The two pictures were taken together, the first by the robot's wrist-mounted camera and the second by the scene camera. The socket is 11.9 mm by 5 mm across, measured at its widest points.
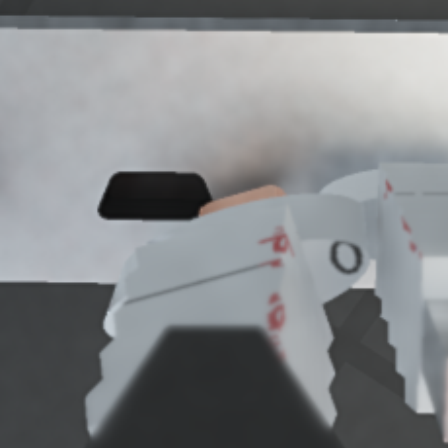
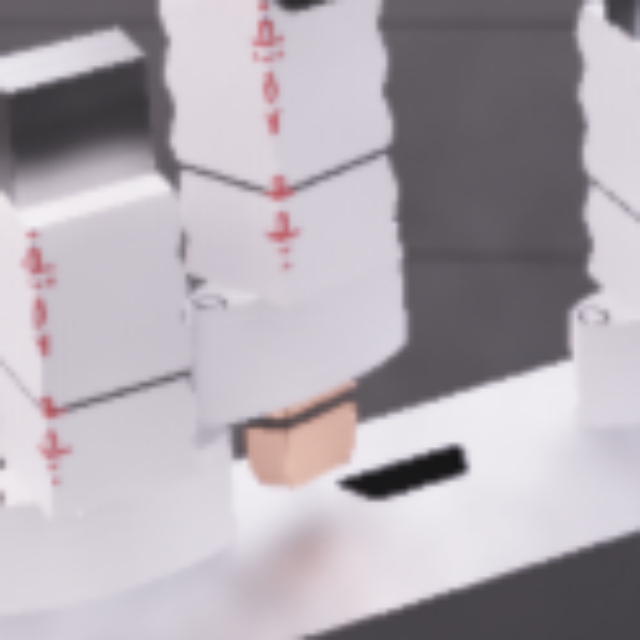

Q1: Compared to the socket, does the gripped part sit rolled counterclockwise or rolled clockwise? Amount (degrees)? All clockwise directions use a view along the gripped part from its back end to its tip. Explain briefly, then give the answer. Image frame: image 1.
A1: Across its tip, its midline runs from x=203, y=219 to x=288, y=195
Matched to the socket, that would run from x=200, y=206 to x=291, y=209
So it's rolled about 19° counterclockwise
=> Counterclockwise, 19°
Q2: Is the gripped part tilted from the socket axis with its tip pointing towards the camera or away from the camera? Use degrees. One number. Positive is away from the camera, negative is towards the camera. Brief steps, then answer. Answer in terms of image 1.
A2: If it were straight, the gripped part would be seen about 16° from end-on
It's seen about 23° from end-on
Its back end leans 23 - 16 = 7° away from the camera, so its tip points towards the camera
=> -7
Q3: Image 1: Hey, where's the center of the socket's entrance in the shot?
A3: x=157, y=196
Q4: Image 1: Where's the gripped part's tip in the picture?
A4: x=245, y=207
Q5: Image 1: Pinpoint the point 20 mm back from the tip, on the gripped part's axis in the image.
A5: x=233, y=305
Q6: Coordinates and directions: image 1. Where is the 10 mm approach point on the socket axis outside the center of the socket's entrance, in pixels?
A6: x=147, y=225
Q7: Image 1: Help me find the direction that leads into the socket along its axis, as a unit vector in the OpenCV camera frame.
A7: [0.04, -0.17, 0.99]
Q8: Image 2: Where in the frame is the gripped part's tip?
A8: x=310, y=470
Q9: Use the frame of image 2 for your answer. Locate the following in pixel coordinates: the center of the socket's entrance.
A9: x=409, y=474
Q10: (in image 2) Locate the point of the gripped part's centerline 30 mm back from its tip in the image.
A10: x=280, y=123
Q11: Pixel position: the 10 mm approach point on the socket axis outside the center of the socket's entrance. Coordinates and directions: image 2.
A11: x=402, y=368
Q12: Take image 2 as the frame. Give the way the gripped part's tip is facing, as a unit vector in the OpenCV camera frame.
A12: [0.09, 0.98, 0.20]
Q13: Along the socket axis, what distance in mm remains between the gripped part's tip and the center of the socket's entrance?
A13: 3.1 mm
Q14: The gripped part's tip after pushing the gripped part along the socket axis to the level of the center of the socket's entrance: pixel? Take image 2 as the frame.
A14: x=312, y=503
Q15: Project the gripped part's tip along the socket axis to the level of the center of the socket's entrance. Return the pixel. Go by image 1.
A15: x=246, y=199
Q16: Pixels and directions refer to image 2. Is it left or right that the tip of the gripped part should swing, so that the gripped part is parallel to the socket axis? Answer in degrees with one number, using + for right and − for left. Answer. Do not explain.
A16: -1
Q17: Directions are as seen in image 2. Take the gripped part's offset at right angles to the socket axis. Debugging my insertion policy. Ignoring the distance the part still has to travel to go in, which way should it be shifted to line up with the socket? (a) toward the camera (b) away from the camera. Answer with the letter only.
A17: b
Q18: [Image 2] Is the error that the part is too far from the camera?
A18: No
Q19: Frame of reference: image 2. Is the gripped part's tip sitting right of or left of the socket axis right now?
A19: Left
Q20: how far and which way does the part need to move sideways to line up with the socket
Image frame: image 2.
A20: 8.1 mm right
